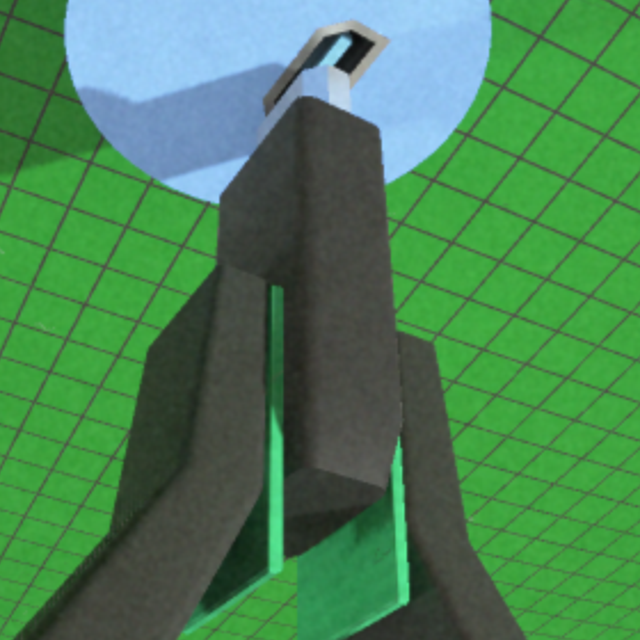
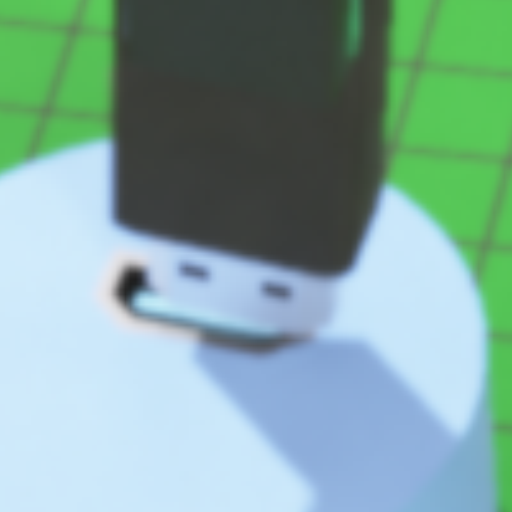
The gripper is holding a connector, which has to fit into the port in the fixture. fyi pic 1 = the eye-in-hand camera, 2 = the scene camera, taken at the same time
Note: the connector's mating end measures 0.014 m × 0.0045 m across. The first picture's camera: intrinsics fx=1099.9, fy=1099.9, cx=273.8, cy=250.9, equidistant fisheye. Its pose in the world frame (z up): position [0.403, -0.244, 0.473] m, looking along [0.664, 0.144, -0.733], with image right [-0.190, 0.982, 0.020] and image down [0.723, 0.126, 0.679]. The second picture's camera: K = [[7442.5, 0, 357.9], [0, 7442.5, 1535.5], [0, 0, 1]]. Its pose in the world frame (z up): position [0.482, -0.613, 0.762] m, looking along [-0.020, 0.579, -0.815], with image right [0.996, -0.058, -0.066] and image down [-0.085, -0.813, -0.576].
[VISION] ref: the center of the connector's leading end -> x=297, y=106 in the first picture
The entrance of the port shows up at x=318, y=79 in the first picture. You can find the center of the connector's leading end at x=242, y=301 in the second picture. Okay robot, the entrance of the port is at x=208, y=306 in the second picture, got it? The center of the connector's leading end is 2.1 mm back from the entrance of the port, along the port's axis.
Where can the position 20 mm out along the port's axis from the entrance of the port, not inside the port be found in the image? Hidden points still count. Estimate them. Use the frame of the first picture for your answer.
x=328, y=195
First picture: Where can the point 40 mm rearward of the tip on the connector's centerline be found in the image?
x=298, y=415
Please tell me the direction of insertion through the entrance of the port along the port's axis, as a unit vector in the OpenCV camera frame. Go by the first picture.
[-0.02, -0.68, 0.73]
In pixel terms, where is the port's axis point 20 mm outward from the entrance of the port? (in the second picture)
x=185, y=105
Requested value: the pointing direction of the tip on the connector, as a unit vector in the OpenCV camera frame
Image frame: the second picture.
[-0.04, 0.57, 0.82]
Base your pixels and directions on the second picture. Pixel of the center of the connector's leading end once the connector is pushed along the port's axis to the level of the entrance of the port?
x=244, y=321
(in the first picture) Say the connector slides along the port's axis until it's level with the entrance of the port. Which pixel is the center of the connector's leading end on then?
x=296, y=96
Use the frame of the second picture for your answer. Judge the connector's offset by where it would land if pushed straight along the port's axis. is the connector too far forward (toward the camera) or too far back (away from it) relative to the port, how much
too far forward, 2 mm
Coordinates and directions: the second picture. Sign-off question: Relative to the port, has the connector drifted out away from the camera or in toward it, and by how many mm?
In toward the camera, 2 mm
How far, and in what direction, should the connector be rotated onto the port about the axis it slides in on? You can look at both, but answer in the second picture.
3 degrees clockwise
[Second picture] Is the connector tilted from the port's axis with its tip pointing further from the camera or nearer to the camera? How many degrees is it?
further, 1 degree
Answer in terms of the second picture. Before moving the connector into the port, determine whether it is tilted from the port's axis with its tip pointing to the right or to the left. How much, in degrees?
left, 6 degrees
